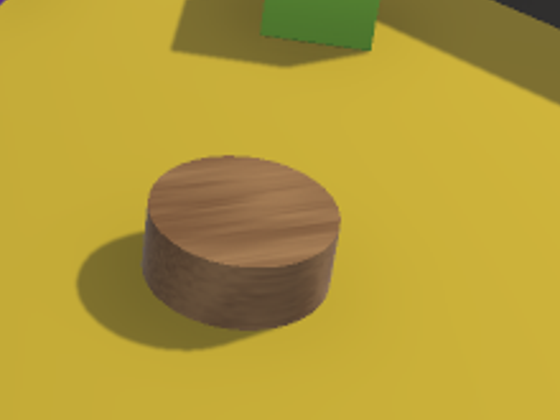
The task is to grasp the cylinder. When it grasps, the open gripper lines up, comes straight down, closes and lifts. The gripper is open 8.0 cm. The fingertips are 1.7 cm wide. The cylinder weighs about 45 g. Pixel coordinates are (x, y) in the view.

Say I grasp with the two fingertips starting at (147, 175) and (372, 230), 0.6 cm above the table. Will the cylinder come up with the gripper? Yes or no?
No
